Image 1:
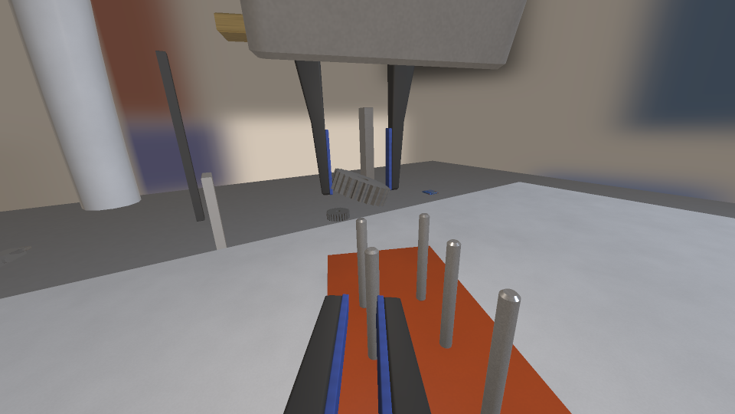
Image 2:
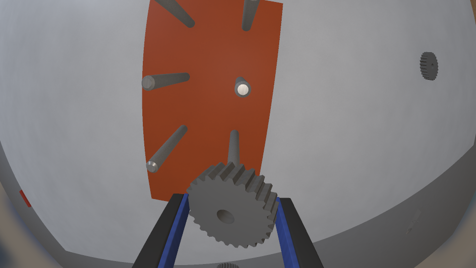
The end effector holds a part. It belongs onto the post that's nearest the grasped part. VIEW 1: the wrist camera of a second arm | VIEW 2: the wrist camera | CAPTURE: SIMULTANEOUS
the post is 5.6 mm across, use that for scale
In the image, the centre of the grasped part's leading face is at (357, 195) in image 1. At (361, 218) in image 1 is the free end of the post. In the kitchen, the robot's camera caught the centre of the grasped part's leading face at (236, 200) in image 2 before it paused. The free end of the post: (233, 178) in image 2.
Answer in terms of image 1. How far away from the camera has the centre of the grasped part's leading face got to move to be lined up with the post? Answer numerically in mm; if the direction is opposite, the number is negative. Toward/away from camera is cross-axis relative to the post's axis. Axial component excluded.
-0.5

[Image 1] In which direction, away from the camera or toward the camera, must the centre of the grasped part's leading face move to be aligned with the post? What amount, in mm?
0.5 mm toward

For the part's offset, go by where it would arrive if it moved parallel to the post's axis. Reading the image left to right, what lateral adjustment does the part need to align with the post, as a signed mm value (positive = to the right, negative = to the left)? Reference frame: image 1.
+1.4 mm

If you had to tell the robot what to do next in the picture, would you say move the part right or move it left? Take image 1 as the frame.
I'd say move it right.

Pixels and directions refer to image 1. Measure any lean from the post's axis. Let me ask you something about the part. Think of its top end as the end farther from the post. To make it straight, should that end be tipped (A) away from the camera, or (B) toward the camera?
B

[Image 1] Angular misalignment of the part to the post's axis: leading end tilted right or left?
Left

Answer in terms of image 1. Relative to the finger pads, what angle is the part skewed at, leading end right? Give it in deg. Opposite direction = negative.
-21

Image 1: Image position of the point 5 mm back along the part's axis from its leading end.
(360, 185)

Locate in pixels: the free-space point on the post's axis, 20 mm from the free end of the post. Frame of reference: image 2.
(231, 213)

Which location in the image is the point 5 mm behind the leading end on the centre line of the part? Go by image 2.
(230, 209)

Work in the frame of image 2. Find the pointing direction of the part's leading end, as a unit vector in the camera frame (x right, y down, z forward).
[0.36, -0.29, 0.88]

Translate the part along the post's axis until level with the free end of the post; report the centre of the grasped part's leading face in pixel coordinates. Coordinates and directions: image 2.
(236, 180)

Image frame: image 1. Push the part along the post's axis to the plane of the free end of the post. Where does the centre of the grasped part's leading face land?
(358, 218)
